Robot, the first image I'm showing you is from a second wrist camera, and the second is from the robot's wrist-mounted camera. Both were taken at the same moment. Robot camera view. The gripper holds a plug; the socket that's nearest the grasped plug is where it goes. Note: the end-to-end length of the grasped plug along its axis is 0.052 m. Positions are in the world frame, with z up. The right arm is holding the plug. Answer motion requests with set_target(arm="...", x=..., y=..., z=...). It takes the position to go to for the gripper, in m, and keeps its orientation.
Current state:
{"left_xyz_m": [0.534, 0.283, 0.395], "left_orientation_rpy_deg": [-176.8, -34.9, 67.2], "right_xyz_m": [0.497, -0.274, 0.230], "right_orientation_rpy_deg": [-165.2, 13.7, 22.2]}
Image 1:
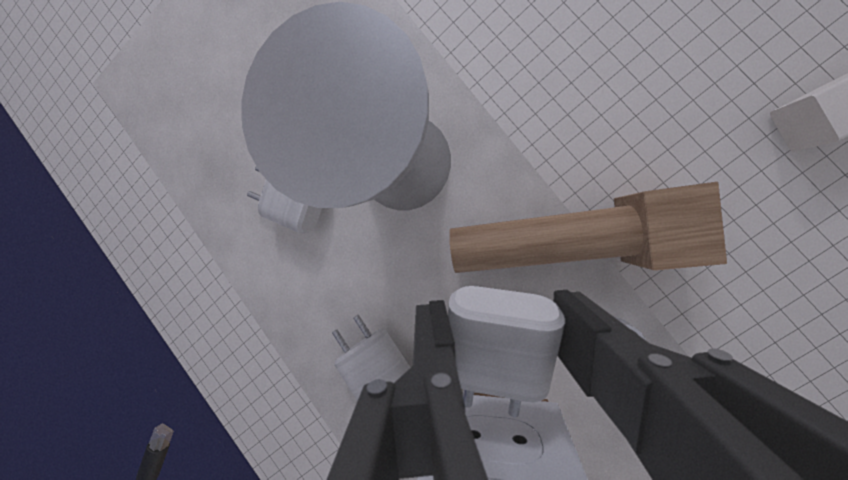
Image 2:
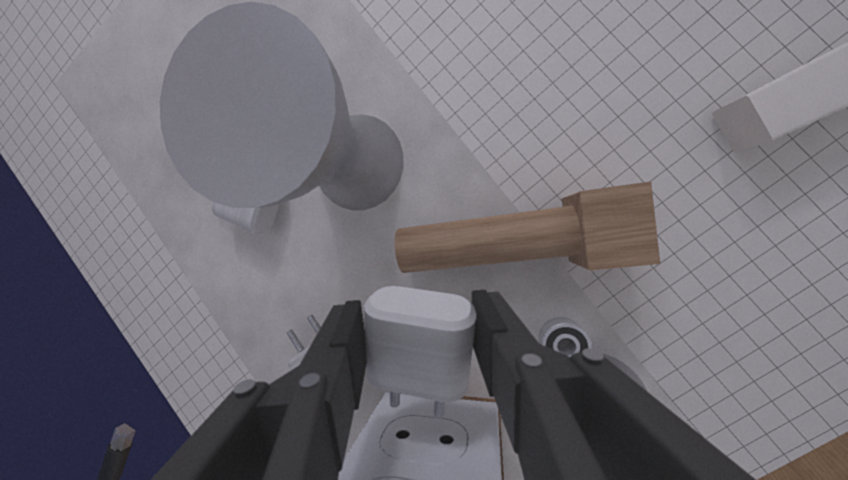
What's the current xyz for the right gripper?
[0.497, -0.274, 0.230]
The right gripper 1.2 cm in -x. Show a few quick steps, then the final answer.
Now at [0.497, -0.274, 0.230]
Move by [-0.012, 0.000, 0.000]
x: 0.497 - 0.012 = 0.485
y: -0.274 + 0.000 = -0.274
z: 0.230 + 0.000 = 0.230
=> set_target(arm="right", x=0.485, y=-0.274, z=0.230)
